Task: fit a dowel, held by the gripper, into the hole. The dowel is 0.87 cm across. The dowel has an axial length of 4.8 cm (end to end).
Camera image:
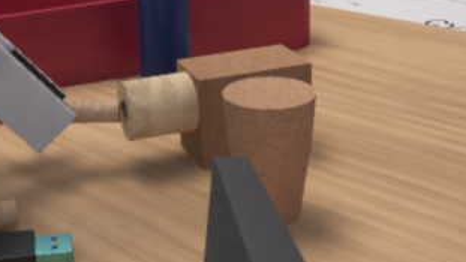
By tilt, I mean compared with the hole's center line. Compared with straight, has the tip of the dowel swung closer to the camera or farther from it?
closer
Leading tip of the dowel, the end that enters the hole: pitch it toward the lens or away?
Away
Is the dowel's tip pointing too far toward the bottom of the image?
Yes
